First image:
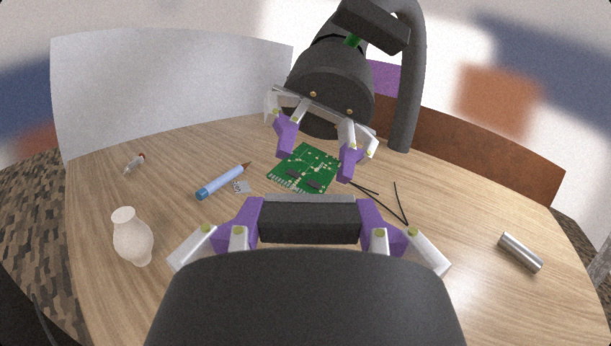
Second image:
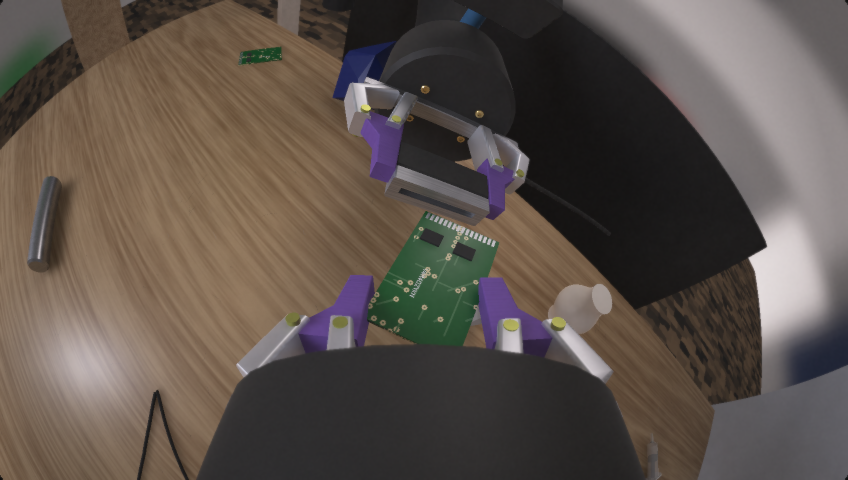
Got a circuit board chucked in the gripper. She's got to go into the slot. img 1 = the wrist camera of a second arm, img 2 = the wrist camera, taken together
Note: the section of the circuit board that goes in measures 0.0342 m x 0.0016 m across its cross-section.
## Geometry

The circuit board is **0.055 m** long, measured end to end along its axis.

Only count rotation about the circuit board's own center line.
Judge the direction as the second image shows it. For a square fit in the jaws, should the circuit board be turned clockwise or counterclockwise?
counterclockwise
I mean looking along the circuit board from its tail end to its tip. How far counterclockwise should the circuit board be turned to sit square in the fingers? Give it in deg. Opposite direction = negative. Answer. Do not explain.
+9
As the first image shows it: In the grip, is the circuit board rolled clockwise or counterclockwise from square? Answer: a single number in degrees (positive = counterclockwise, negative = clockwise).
+9
